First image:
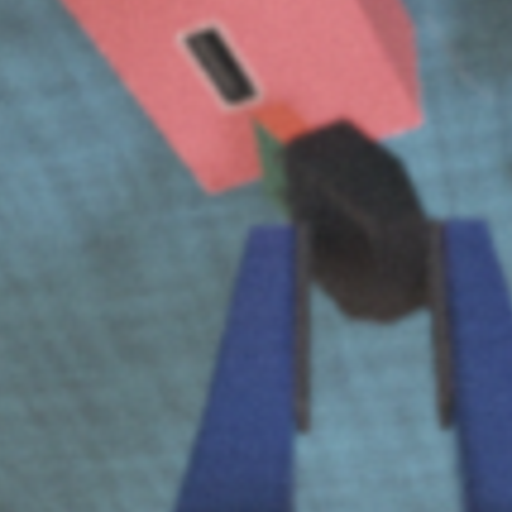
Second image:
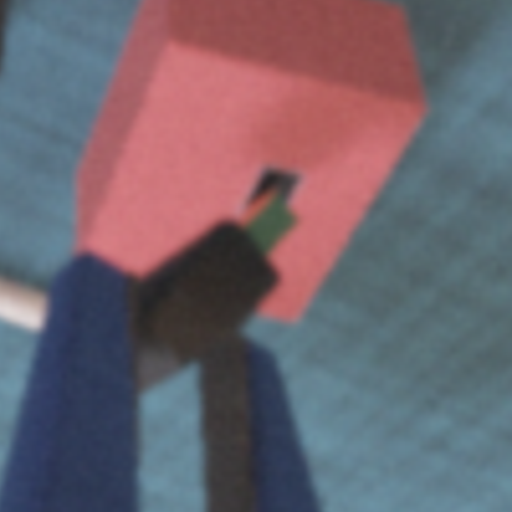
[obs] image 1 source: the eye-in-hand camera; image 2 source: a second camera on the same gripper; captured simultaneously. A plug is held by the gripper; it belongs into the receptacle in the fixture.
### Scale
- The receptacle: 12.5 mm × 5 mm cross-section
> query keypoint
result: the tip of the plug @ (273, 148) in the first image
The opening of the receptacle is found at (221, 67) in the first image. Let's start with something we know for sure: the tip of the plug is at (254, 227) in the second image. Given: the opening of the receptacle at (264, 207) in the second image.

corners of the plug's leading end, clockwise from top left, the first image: (249, 111), (283, 99), (295, 183), (263, 196)
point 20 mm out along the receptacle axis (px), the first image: (212, 183)
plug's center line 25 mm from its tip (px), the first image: (383, 250)
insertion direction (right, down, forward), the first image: [-0.02, -0.77, 0.64]
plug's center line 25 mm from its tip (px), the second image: (144, 345)
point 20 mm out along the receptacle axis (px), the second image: (277, 329)
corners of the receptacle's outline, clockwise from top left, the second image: (264, 165), (303, 174), (264, 245), (227, 237)
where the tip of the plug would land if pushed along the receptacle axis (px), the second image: (248, 164)
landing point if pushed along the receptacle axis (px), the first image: (275, 89)
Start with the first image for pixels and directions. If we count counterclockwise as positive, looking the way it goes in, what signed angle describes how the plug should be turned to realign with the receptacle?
22°
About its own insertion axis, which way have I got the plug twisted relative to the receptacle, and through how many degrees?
Clockwise, through 22 degrees.
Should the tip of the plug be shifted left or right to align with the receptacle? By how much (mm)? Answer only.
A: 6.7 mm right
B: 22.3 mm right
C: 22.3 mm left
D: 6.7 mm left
D
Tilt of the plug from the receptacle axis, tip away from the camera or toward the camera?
away
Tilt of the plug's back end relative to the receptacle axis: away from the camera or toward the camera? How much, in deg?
toward, 17°
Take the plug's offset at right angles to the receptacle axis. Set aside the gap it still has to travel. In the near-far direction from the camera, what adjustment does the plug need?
Move it nearer the camera.
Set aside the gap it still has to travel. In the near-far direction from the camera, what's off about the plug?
It's too far from the camera.
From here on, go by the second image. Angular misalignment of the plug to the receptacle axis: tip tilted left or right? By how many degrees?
right, 29°
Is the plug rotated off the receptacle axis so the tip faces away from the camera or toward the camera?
away
